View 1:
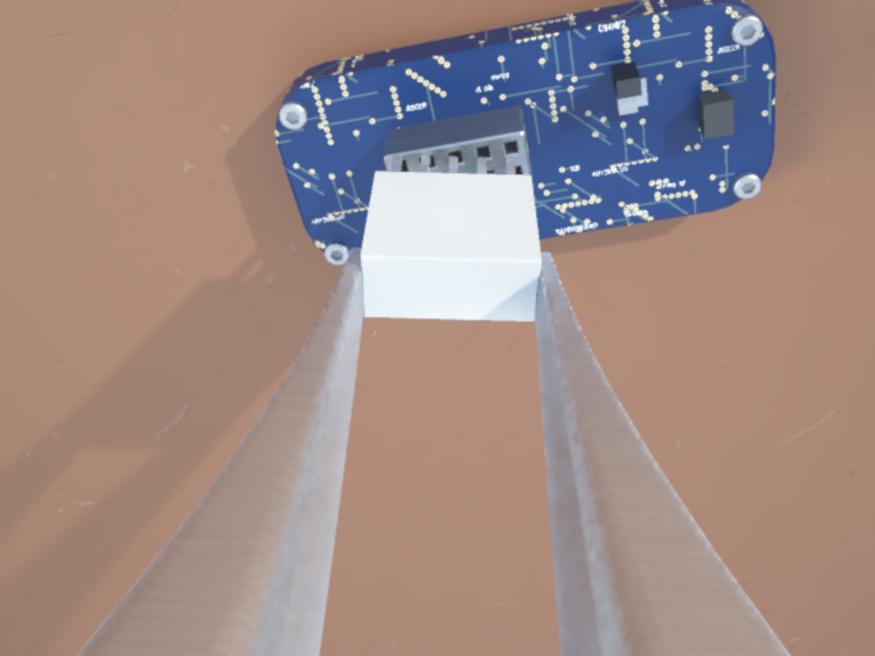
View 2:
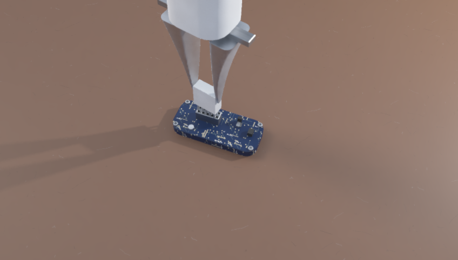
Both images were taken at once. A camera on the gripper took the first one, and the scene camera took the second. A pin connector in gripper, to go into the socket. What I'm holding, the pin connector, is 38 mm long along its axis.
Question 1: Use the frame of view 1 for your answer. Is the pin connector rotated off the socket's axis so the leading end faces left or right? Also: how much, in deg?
0°
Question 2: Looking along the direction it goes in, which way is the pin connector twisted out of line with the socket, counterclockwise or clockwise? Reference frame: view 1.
It's twisted 13° clockwise out of line.
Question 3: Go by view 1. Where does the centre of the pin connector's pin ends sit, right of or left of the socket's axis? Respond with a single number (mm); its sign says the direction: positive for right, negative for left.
-1
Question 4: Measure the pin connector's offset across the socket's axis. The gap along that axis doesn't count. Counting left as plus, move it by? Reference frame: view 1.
-1 mm
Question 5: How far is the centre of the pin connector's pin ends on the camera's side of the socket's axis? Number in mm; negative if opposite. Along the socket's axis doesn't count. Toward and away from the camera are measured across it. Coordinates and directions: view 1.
0
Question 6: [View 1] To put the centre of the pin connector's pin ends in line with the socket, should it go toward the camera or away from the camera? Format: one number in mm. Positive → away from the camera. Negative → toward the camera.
0
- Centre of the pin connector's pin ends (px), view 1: [453, 173]
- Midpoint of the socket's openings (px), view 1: [458, 170]
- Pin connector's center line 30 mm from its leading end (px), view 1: [450, 262]
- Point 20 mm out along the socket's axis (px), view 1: [457, 226]
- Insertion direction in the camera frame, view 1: [0.03, -0.60, 0.80]
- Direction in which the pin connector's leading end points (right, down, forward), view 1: [0.03, -0.60, 0.80]
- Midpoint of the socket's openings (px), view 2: [208, 112]
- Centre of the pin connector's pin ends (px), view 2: [207, 111]
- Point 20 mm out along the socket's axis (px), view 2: [208, 100]
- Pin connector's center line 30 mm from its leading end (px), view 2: [207, 93]
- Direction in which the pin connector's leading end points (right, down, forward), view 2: [-0.03, 0.56, 0.83]
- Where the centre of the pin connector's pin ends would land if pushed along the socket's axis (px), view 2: [207, 111]
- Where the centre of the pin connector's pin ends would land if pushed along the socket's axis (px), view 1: [453, 172]
